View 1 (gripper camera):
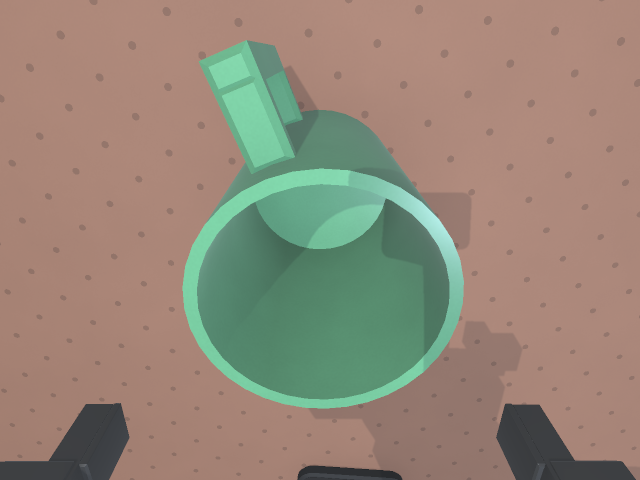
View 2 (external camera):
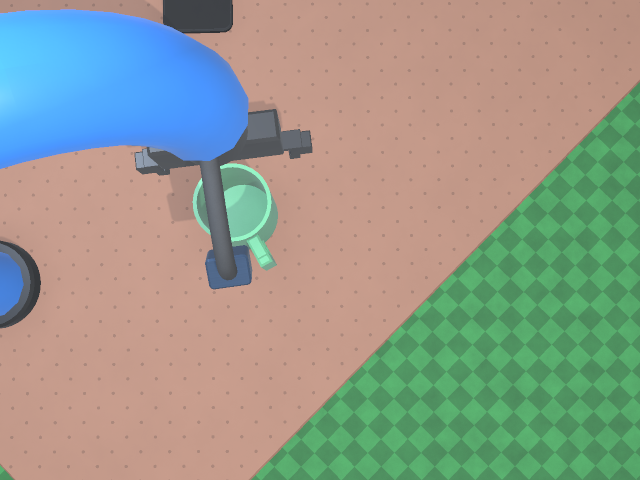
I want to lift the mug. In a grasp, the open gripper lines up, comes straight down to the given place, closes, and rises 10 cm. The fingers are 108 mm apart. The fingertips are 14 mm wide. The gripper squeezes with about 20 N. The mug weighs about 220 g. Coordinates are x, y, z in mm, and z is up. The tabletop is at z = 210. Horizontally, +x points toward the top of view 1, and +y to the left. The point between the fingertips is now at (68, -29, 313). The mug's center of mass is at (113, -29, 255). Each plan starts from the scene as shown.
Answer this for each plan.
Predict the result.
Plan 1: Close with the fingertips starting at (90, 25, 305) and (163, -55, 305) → It slips out as the fingers close.
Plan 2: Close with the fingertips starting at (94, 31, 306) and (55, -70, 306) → It slips out as the fingers close.
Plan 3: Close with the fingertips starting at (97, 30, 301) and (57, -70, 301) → It slips out as the fingers close.
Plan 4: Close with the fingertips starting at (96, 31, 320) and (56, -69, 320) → The fingers miss it, and close on air.
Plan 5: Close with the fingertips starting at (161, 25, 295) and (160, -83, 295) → It's held firmly, and lifts cleanly.
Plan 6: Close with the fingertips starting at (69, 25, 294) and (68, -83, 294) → It slips out as the fingers close.
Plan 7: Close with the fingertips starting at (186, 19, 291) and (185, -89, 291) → The fingers miss it, and close on air.
